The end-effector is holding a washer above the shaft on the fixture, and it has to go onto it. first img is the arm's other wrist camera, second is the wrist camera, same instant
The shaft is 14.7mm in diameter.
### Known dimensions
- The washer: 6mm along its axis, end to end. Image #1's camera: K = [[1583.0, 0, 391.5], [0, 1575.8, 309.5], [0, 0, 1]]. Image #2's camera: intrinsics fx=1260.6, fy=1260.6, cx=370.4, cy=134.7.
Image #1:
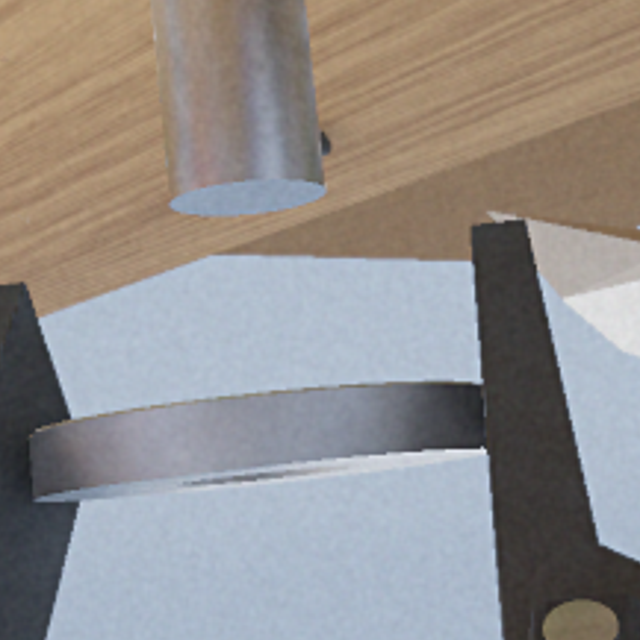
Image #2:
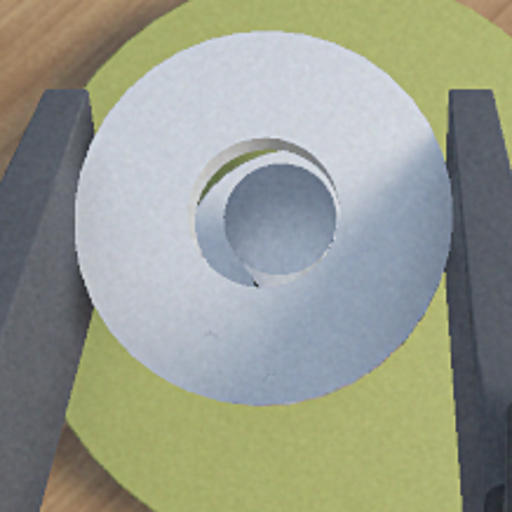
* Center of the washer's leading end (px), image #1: (262, 412)
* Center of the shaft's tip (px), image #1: (248, 198)
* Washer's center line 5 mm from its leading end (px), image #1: (267, 468)
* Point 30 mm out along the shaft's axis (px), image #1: (280, 518)
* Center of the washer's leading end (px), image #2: (267, 220)
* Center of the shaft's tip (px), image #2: (280, 218)
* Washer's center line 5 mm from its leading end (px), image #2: (264, 212)
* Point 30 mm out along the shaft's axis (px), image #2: (260, 170)
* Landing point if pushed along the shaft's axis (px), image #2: (280, 247)
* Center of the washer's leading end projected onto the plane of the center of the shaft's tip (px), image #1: (239, 190)
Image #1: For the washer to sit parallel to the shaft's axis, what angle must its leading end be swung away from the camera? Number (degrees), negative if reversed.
0
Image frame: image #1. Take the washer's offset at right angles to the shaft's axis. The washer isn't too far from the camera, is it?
No, it isn't.
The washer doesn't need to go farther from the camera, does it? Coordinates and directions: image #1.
Yes, it does.
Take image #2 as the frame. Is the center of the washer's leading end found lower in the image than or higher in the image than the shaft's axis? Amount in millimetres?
Lower, 4 mm
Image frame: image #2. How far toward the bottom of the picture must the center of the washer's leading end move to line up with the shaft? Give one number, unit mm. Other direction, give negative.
-4
